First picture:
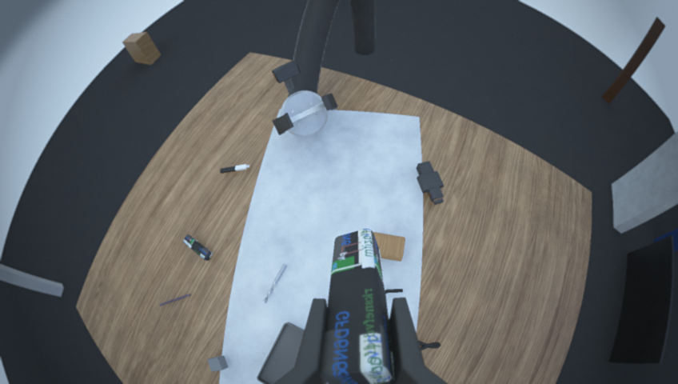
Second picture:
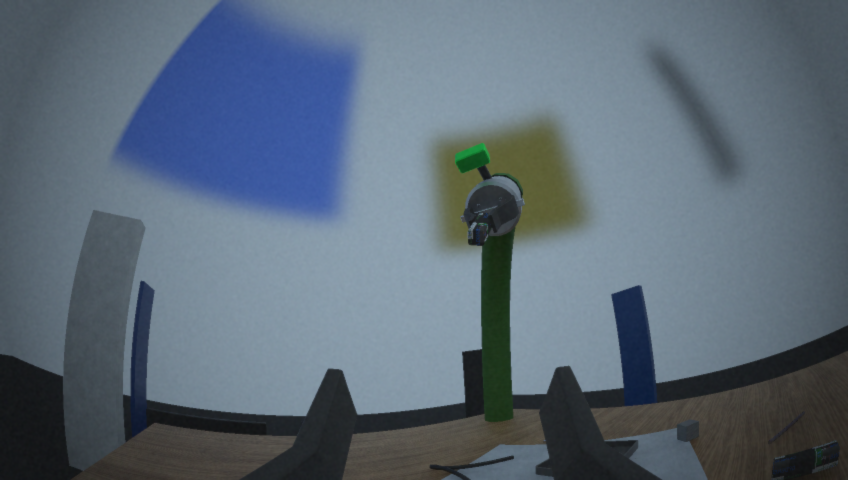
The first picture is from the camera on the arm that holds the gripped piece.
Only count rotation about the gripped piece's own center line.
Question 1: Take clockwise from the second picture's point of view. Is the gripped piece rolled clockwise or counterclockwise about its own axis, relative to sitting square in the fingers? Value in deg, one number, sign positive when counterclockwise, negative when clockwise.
-18

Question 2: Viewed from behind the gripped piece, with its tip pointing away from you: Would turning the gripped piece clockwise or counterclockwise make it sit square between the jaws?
clockwise

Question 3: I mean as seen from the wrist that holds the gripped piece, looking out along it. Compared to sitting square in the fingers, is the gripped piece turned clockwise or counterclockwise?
counterclockwise
